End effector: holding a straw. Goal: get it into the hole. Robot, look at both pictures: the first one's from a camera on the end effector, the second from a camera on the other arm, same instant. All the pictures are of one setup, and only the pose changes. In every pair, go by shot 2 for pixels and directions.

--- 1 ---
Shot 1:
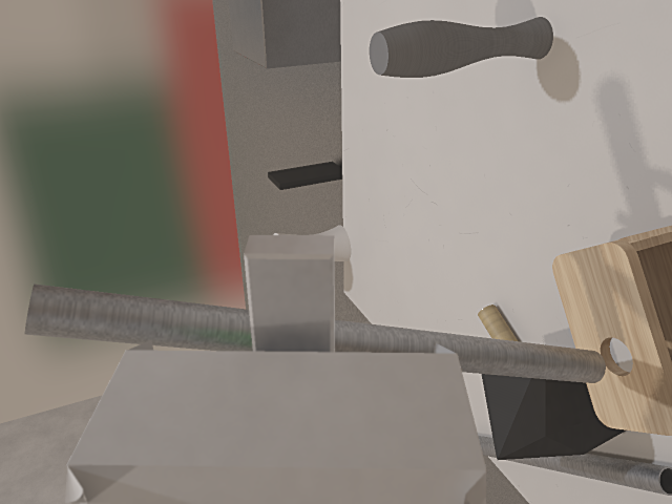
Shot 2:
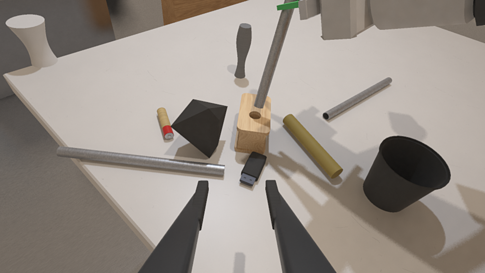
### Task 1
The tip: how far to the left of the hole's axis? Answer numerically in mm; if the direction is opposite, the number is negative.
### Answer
-2
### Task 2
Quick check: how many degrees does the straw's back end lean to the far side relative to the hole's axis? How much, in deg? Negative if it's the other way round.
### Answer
+20
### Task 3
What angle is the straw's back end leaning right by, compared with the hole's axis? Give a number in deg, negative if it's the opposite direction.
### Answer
+6
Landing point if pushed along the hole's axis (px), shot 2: [256, 115]
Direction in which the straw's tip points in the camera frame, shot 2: [-0.25, 0.87, 0.43]

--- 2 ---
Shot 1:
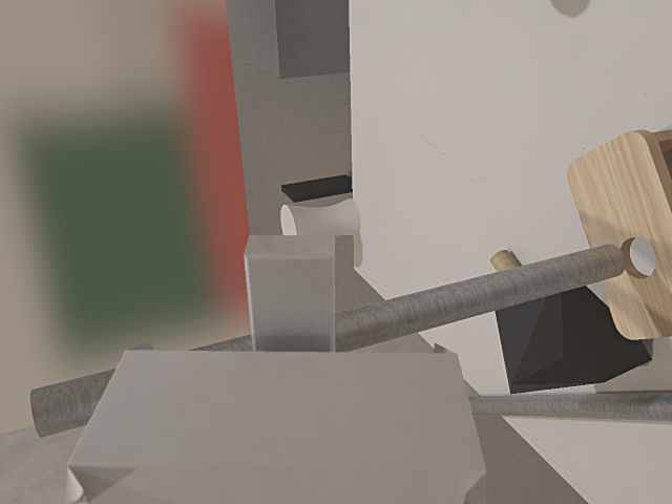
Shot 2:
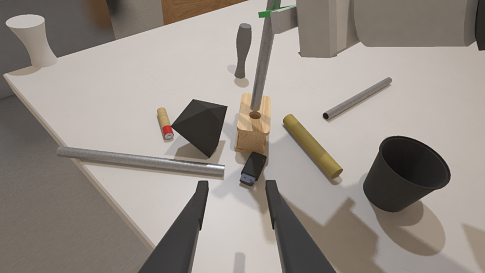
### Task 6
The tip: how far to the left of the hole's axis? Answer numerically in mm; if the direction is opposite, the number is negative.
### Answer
+2
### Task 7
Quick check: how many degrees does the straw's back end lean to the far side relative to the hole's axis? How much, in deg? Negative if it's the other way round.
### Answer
0
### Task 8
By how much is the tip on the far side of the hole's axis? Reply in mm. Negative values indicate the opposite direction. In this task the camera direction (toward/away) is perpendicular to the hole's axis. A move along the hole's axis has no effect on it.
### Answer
+1
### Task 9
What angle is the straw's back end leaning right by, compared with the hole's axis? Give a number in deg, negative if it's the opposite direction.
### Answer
0
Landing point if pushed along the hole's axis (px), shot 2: [253, 114]
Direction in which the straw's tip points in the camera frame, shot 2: [-0.11, 0.69, 0.71]

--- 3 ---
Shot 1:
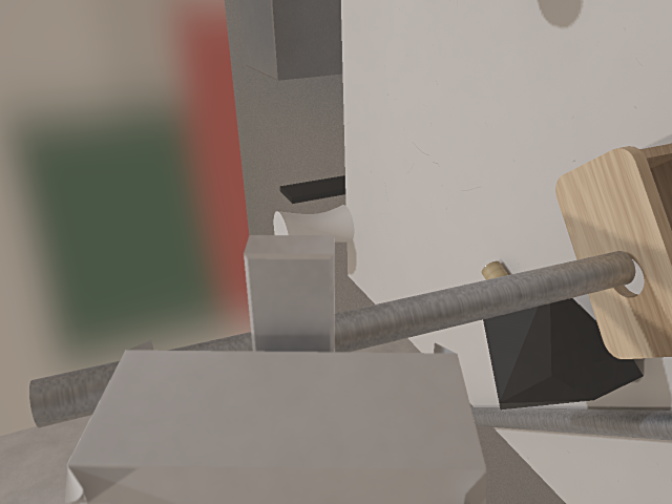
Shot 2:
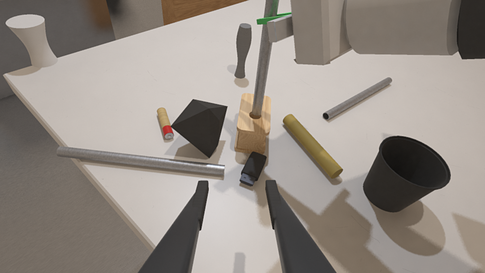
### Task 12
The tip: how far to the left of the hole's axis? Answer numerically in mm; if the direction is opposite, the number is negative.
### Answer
-1
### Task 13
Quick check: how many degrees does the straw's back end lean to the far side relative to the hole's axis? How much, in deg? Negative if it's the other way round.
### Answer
+2
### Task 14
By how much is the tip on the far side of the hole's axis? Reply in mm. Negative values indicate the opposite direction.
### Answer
+3
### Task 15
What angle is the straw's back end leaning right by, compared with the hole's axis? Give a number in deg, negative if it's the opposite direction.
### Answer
-2
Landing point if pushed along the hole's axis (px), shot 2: [256, 113]
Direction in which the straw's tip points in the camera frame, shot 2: [-0.07, 0.72, 0.69]

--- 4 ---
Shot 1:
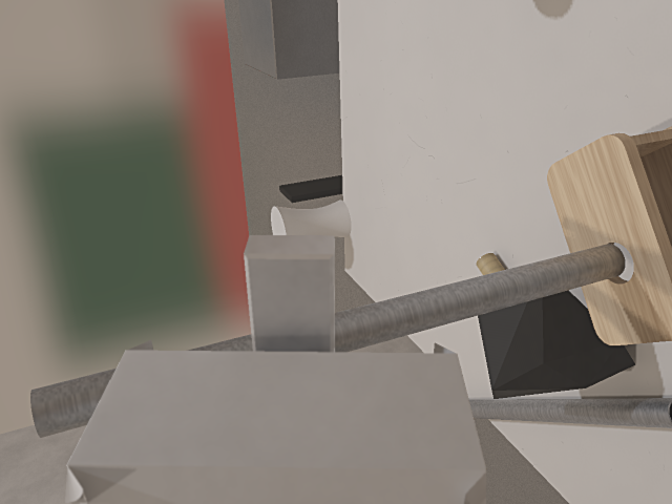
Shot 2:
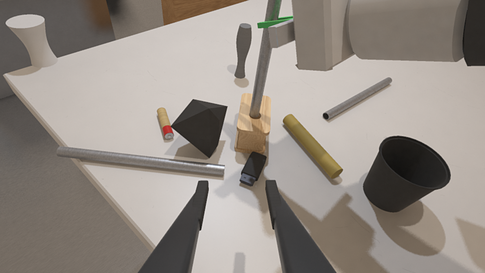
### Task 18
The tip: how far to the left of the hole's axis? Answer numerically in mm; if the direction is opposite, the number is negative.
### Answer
+1
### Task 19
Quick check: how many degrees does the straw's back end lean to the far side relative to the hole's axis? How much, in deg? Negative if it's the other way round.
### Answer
0
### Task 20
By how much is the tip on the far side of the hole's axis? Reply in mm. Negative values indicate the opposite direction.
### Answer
+1
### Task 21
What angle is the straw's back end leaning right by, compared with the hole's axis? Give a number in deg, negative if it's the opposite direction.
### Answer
0
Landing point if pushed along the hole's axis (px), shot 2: [254, 114]
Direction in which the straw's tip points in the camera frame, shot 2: [-0.11, 0.69, 0.71]

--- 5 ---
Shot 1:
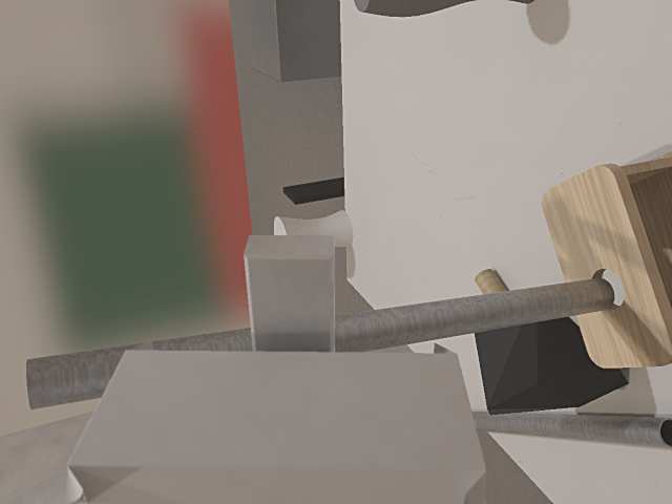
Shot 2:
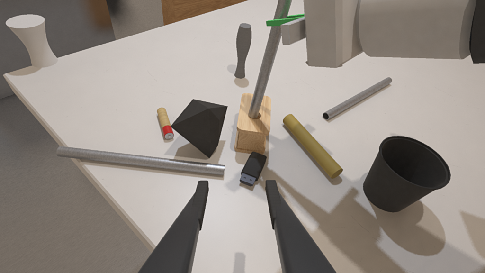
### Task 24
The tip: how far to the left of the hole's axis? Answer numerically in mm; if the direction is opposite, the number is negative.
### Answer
+2
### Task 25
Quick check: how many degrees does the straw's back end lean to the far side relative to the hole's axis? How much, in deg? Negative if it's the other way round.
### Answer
+6
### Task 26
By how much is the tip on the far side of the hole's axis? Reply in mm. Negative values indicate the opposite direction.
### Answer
-1
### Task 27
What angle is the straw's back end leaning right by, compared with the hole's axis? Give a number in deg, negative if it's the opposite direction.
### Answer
+5
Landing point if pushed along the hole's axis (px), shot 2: [252, 115]
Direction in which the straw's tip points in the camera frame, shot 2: [-0.20, 0.74, 0.64]
